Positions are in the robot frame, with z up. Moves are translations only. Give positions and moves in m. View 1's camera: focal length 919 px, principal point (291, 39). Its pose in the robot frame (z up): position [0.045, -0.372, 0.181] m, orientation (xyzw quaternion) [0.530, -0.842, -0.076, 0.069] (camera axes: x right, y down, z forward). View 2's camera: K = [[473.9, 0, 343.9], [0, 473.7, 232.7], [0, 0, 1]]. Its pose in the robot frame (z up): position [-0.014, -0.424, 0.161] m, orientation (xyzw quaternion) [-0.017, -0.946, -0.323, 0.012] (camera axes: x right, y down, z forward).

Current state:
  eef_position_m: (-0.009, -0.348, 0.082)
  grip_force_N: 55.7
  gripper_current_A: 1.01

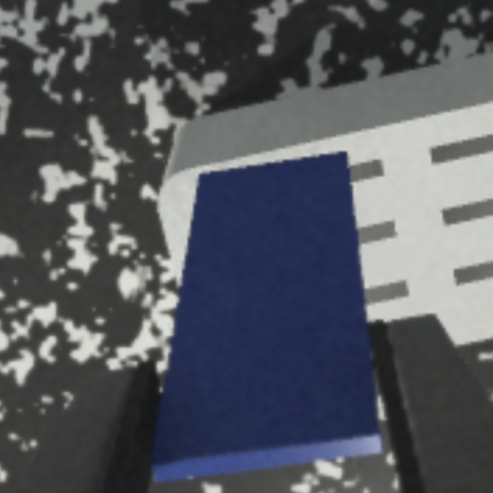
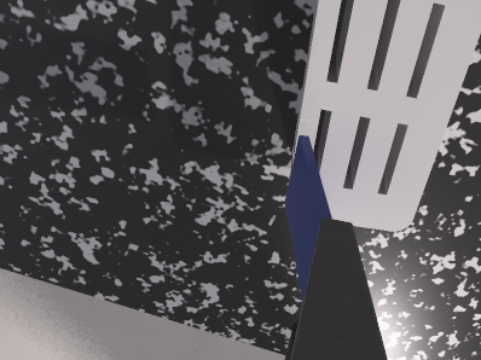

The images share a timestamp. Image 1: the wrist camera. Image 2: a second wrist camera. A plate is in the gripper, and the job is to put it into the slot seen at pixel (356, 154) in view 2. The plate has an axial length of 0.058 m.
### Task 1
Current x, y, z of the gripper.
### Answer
(-0.009, -0.348, 0.082)
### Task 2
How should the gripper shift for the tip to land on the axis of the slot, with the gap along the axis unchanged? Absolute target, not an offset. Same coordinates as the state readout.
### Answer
(-0.027, -0.349, 0.082)
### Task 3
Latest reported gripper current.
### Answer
1.01 A
